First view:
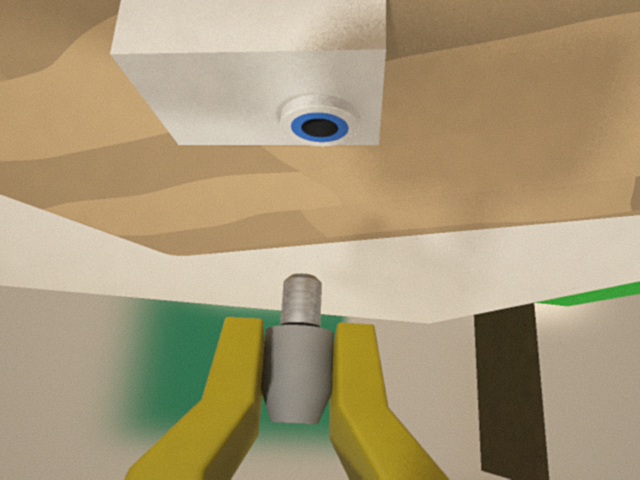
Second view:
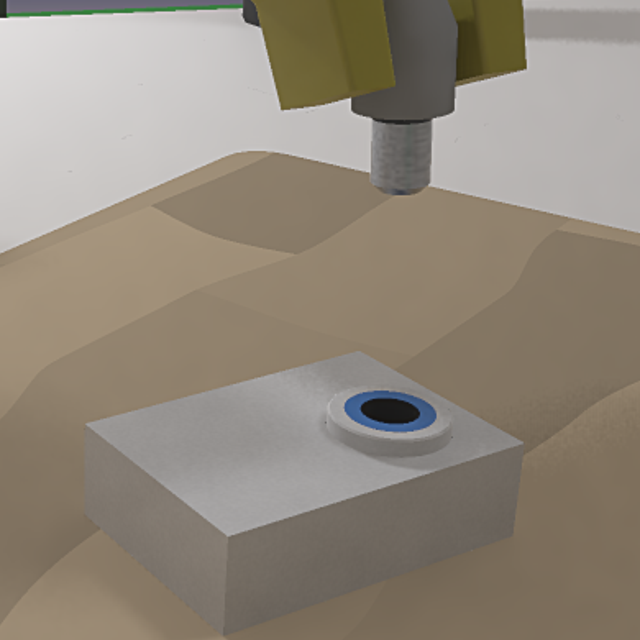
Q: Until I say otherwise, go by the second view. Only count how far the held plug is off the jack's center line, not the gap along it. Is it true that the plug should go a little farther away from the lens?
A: Yes
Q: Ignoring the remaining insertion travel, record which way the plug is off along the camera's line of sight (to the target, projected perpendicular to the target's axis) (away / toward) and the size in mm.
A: Toward, 2 mm
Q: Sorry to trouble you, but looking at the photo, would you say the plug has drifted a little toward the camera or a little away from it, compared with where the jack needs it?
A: toward
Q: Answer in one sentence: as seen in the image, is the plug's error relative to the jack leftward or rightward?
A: Its error is leftward.
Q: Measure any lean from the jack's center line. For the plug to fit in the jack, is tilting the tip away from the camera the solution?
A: Yes
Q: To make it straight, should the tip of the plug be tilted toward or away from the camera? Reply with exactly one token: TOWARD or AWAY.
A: AWAY
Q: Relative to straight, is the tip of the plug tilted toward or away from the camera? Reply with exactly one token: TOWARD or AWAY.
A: TOWARD
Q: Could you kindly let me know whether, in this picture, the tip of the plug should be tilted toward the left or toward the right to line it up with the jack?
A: The tip should be tilted toward the left.
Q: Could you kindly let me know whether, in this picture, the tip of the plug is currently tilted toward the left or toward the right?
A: The tip is tilted toward the right.
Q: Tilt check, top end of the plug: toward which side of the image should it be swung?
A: Right
